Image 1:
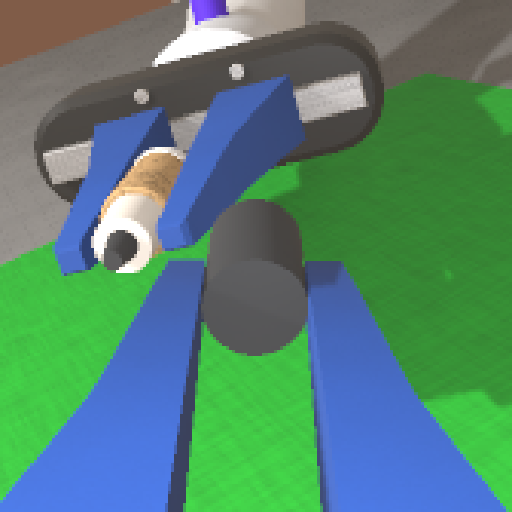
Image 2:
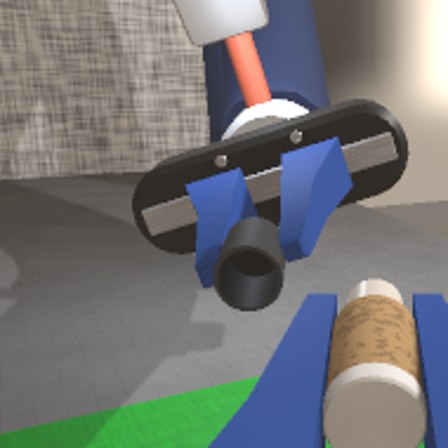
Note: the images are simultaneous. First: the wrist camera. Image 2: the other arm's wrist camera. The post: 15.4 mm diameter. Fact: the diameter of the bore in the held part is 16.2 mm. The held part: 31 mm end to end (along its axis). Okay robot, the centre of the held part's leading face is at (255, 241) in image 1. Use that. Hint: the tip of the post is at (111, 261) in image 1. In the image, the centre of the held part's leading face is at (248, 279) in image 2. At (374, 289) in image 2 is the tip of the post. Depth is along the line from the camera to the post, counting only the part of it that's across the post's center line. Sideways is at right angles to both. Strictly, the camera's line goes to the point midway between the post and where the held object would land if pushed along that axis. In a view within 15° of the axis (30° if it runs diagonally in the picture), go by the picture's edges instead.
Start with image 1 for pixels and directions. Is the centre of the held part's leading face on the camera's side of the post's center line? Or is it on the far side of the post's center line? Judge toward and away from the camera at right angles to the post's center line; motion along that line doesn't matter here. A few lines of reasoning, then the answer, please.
Image 1: leading end at (255, 241), post at (111, 261)
Image 2: leading end at (248, 279), post at (374, 289)
Let g be the gap along the axis, d the offset away from image 1's camera, and s the offset to the right in image 1
s ≈ 25.5 mm
In image 1 it looks -19.7 mm out along the axis: 0.44 g + 0.89 d - 0.12 s = -19.7
In image 2 it looks 2.7 mm out along the axis: 0.39 g - 0.68 d - 0.62 s = 2.7
Solving: g = 8.0 mm, d = -22.6 mm
=> Camera's side
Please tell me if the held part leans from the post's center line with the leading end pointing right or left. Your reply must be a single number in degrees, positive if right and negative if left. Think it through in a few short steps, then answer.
Leading end at (255, 241)
30 mm back along its center line: (255, 306)
If it were straight, that would be at (237, 301)
The difference has a component of 17.9 px right
At about 5.62 px/mm, that's 17.9 / 5.62 = 3.2 mm
Its back end leans asin(3.2 / 30) = 6° that way, so its leading end points left
=> -6
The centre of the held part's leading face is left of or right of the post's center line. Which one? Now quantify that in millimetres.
Right, 25.5 mm
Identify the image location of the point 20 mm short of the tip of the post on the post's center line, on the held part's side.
(87, 297)
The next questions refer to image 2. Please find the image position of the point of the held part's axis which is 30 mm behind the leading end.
(255, 247)
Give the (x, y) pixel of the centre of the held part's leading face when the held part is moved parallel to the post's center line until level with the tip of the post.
(243, 290)
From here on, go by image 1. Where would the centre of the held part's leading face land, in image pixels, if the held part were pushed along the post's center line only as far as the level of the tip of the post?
(259, 229)
